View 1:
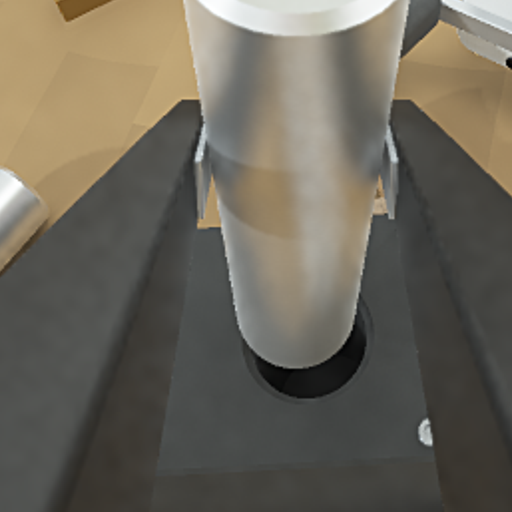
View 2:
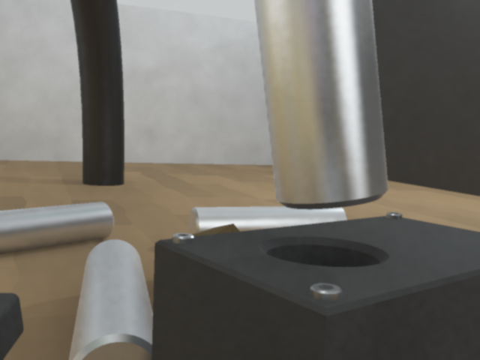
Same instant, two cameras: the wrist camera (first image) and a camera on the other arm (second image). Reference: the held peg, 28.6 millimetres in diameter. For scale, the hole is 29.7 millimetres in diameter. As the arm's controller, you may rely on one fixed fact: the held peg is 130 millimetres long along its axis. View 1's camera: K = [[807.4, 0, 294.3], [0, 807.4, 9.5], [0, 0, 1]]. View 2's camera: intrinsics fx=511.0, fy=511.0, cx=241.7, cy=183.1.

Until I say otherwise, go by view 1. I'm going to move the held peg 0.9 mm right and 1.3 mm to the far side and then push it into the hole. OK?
Not yet. That move goes the wrong way. Tilt the held peg's upper end 6° left and 7° to the far side, pivoting on its lower end. Shift the held peg 0.9 mm right and 1.3 mm to the near side. Then guide it straight in.
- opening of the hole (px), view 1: (307, 334)
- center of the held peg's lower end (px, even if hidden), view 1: (295, 308)
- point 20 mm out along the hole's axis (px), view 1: (297, 299)
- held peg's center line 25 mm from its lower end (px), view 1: (295, 268)
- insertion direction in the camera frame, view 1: [0.13, 0.69, 0.71]
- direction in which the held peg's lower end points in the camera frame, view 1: [0.00, 0.63, 0.78]
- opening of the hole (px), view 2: (322, 249)
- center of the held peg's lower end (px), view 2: (331, 199)
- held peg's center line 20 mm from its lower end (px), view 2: (324, 122)
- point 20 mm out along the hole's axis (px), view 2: (327, 174)
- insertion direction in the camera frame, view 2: [-0.04, 0.99, 0.10]
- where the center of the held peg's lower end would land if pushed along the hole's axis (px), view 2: (328, 250)
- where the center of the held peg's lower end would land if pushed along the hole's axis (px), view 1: (302, 330)

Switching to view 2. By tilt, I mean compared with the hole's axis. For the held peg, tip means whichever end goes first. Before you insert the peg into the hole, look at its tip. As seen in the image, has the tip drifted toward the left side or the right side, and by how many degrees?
The right side, 9 degrees

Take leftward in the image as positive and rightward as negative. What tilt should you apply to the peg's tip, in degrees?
9°
